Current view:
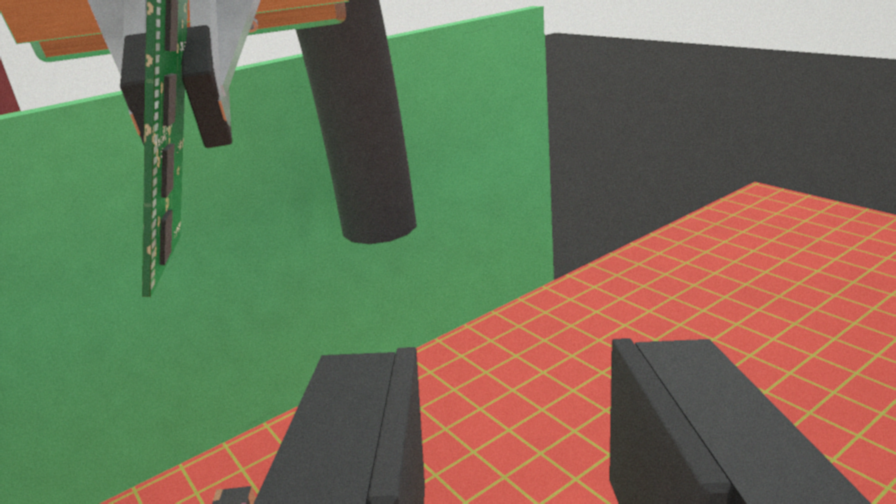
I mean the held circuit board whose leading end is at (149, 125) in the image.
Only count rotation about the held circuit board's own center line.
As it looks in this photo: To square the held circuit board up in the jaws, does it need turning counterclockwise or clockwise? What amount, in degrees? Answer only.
15.7 degrees counterclockwise

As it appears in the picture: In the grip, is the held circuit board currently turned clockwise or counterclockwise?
clockwise

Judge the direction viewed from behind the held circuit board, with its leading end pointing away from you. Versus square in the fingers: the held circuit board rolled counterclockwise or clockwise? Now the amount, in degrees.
15.7 degrees counterclockwise

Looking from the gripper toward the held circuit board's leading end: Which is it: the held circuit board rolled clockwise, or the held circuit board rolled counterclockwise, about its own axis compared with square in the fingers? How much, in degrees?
15.7 degrees counterclockwise
